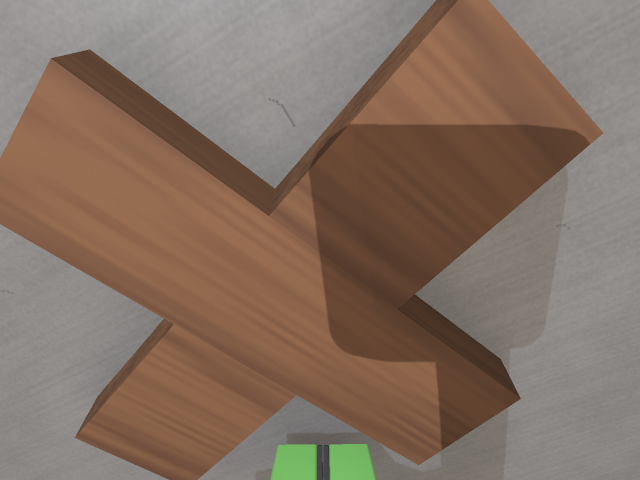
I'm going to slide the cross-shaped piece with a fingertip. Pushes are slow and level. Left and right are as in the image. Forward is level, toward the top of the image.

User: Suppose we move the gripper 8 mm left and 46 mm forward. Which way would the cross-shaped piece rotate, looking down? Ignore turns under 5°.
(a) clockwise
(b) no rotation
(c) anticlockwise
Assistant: b

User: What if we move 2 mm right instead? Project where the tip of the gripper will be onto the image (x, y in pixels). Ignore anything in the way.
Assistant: (330, 463)

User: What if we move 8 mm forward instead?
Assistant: (322, 441)
